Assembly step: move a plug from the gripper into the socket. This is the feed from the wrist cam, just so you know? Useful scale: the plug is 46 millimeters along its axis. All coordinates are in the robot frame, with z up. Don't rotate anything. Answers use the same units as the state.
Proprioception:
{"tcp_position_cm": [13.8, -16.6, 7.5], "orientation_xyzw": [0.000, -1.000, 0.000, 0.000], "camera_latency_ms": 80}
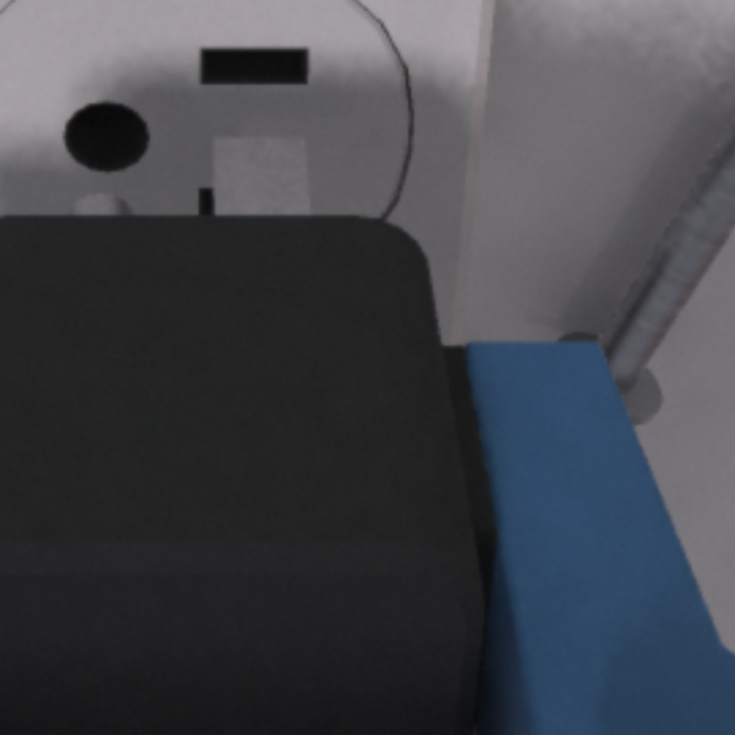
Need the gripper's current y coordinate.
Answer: -16.6

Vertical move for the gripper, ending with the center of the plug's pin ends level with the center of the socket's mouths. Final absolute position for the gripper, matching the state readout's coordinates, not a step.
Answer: [13.8, -16.6, 6.5]
